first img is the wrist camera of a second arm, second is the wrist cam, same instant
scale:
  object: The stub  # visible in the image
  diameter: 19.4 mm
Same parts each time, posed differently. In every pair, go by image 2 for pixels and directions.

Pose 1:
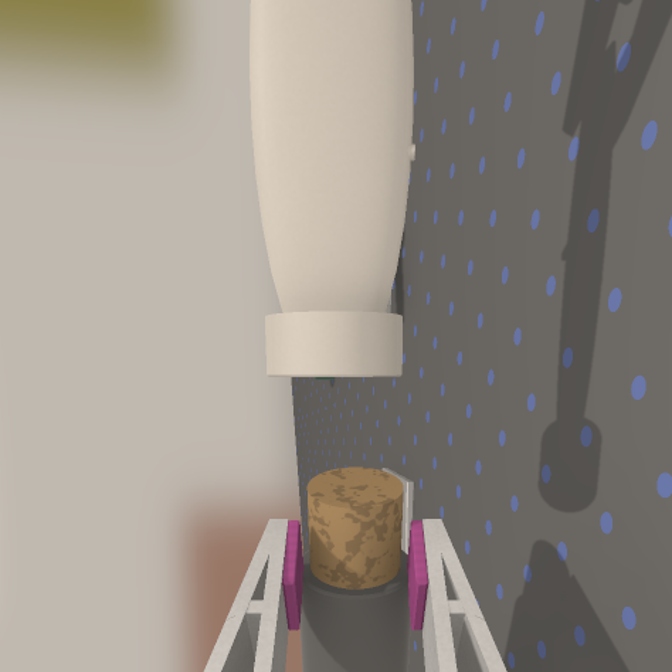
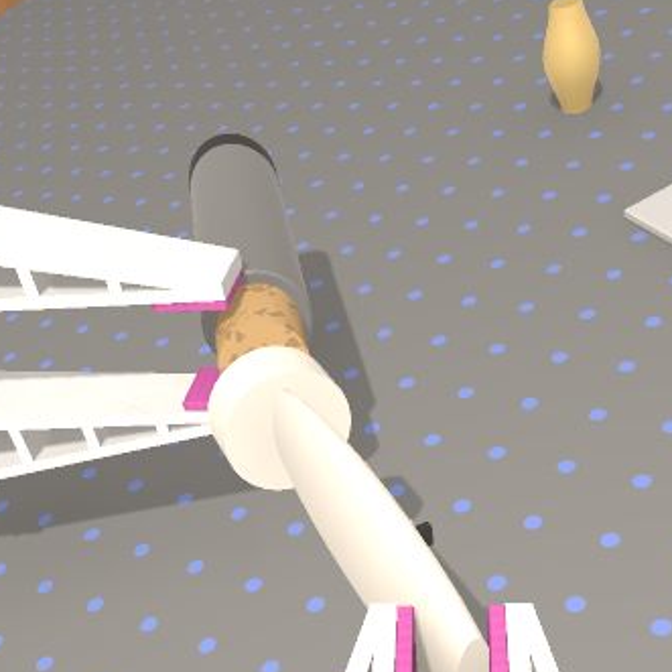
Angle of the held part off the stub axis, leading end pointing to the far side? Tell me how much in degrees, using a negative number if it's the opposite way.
1
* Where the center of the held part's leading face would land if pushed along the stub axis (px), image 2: (260, 349)

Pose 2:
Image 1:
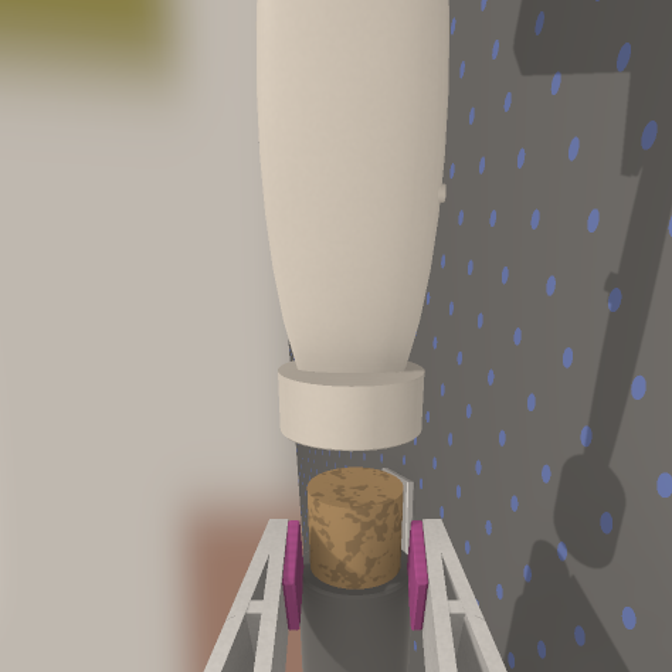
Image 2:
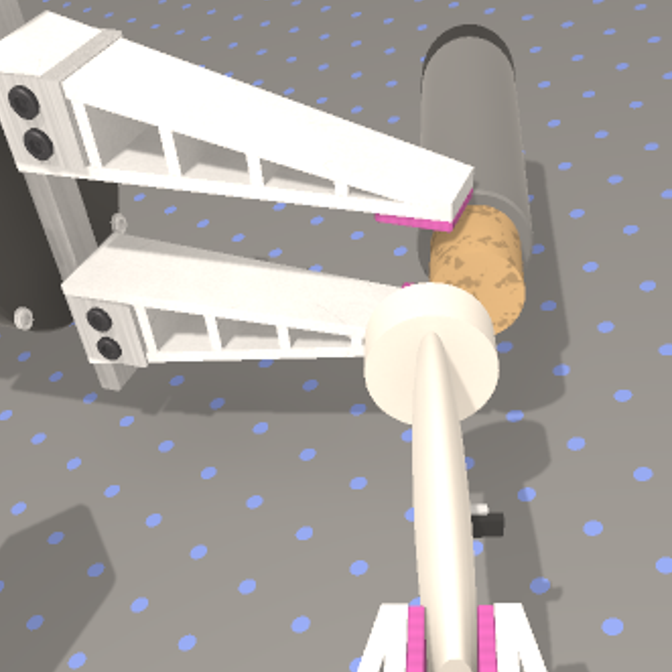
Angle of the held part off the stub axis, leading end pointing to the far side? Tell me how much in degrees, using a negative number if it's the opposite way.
0
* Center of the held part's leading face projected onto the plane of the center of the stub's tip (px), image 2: (430, 293)

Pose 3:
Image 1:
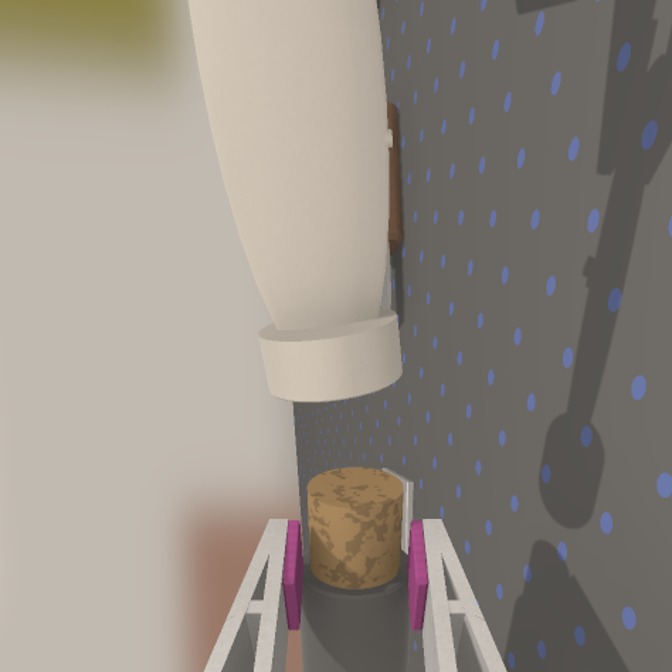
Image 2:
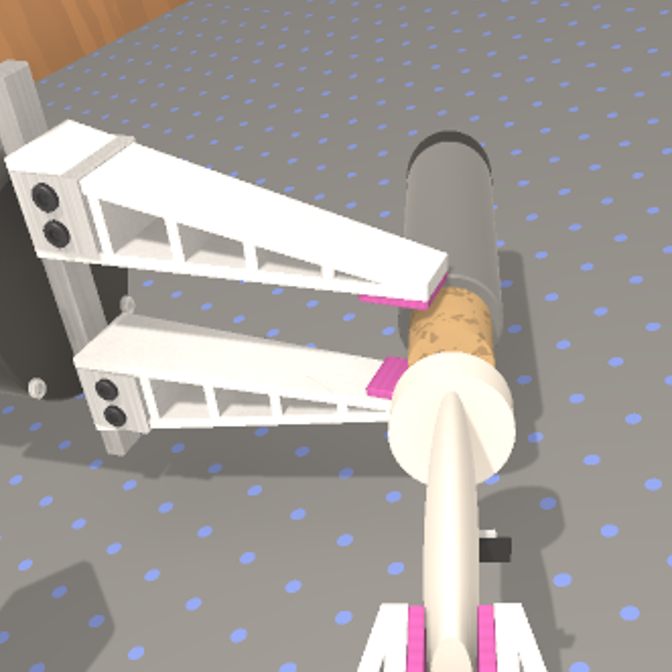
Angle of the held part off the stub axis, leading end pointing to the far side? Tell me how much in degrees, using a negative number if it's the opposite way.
7
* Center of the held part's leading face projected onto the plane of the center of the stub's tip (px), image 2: (451, 353)

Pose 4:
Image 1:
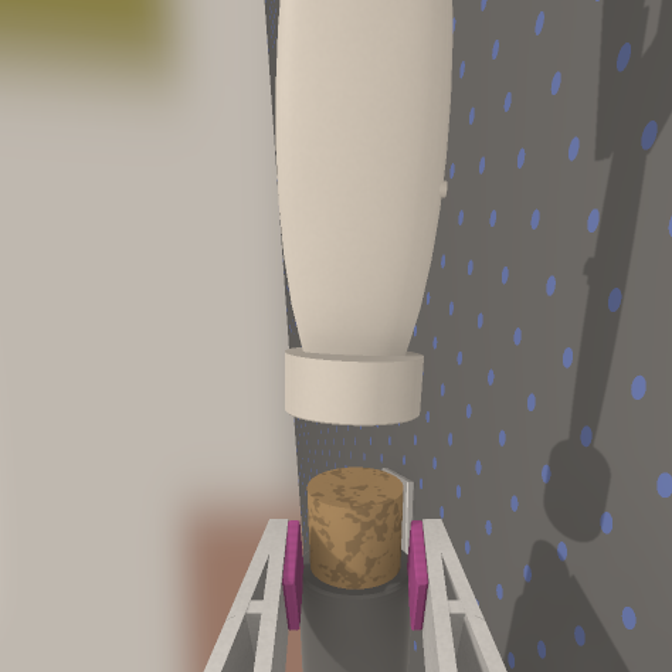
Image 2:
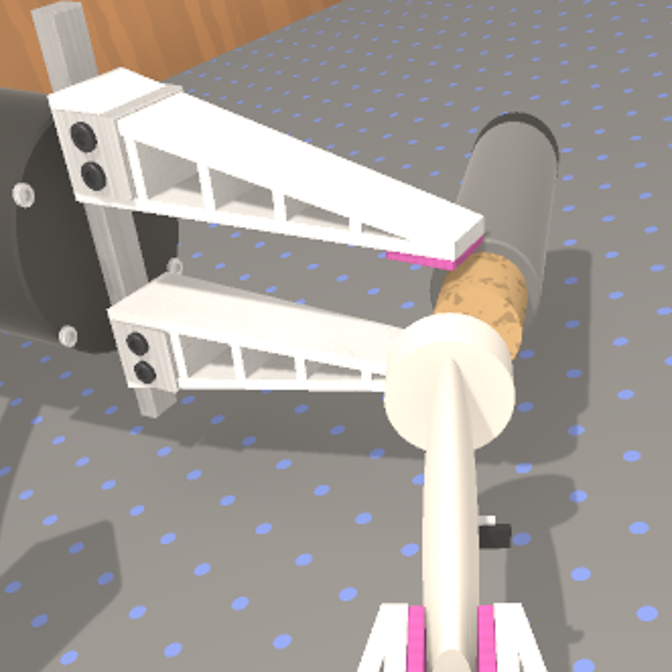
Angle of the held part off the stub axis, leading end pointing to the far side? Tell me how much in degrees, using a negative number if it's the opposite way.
0
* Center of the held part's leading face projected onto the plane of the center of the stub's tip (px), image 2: (459, 330)
